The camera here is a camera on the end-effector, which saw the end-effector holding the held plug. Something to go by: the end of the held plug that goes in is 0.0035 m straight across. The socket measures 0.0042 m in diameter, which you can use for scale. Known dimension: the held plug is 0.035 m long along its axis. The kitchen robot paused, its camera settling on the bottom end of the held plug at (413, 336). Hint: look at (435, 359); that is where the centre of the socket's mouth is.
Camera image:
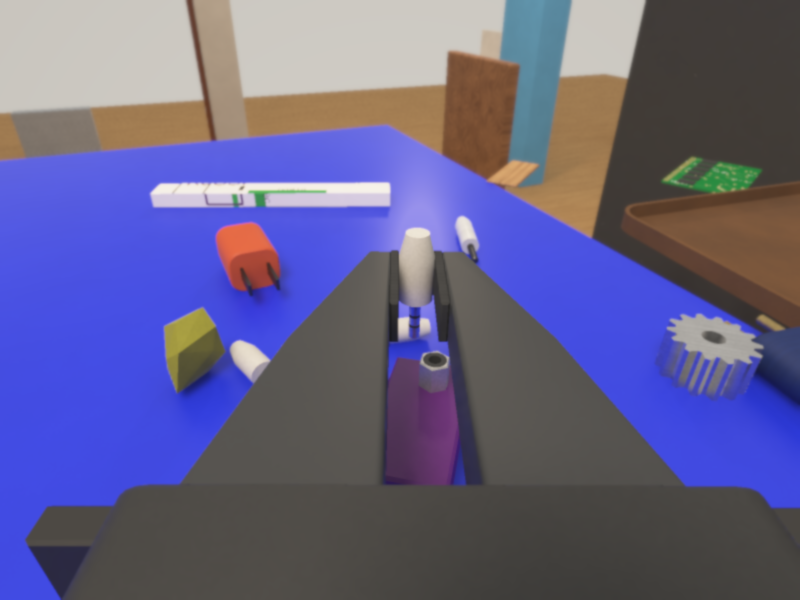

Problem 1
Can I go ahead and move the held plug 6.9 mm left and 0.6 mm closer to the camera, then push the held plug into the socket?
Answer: No. That move goes the wrong way. Shift the held plug 6.9 mm right and 0.6 mm closer to the camera. Then push it straight in.

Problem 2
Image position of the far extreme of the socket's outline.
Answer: (435, 355)

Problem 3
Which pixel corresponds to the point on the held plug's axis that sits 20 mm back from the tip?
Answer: (416, 280)

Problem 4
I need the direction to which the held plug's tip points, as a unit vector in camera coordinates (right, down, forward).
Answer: [-0.02, 0.85, 0.52]

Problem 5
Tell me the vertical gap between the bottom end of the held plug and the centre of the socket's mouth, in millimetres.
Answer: 8.2

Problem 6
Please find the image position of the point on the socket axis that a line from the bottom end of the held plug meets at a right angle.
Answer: (436, 338)

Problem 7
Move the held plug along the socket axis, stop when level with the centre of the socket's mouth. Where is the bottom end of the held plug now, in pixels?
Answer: (413, 357)
